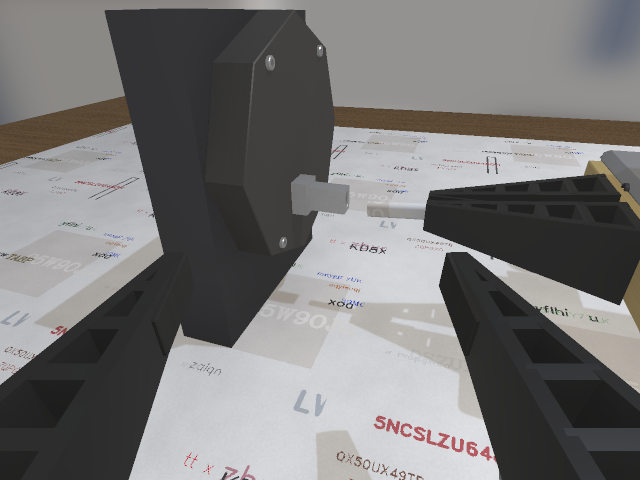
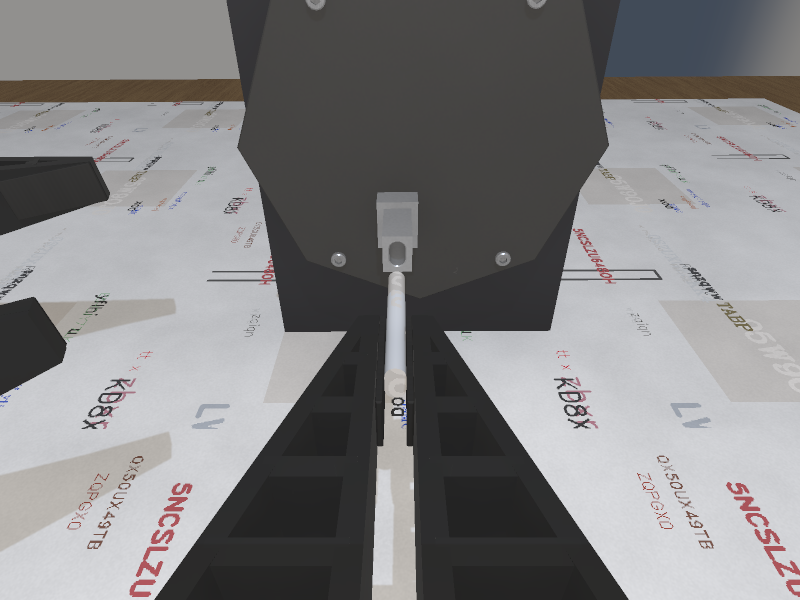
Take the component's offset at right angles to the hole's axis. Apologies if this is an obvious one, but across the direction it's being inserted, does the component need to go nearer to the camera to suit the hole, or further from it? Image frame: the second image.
nearer
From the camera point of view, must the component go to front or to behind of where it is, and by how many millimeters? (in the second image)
To front, 3.0 mm
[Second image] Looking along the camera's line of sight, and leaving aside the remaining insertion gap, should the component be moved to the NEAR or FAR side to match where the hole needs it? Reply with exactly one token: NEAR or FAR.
NEAR
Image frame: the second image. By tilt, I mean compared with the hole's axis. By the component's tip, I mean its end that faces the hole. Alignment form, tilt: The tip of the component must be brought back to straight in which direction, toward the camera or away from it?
The tip must be brought back 5° toward the camera.
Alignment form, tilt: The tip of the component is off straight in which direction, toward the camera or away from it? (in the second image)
The tip is off straight by 5° away from the camera.
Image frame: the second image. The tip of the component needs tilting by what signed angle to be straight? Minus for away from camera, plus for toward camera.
+5°
